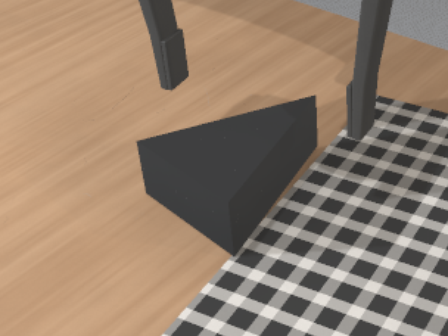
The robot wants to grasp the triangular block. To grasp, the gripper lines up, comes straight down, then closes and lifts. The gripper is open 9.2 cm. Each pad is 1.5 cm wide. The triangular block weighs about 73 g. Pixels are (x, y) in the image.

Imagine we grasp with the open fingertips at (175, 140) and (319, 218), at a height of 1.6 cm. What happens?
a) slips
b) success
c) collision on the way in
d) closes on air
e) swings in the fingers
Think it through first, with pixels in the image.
Way in: clear.
The fingers overlap it by 1.5 cm from their tips.
Width at the pads: 4.8 cm
Once gripped, the pads press on it about 20° from head-on.
Weight: about 73 g
Center of mass: (231, 169), 0.2 cm horizontally from the middle of where it's gripped
The pads can hold that.
Answer: b
